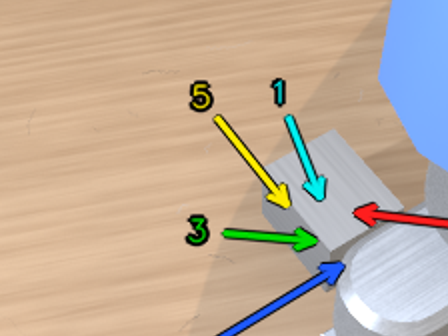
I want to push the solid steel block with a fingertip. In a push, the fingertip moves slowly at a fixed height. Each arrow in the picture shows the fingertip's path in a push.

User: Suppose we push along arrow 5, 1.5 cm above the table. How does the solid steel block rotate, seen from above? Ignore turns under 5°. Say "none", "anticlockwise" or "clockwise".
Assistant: anticlockwise
